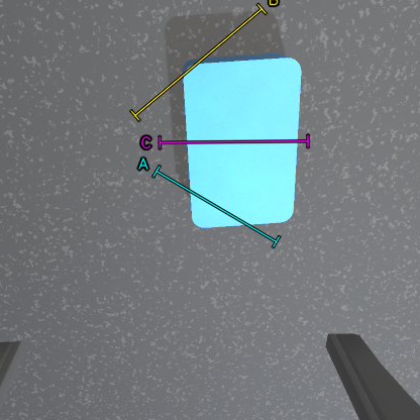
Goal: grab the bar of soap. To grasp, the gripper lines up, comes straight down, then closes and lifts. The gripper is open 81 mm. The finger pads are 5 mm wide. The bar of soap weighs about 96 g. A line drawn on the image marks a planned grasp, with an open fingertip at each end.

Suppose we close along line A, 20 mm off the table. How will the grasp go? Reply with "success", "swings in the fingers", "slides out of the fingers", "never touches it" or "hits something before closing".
slides out of the fingers
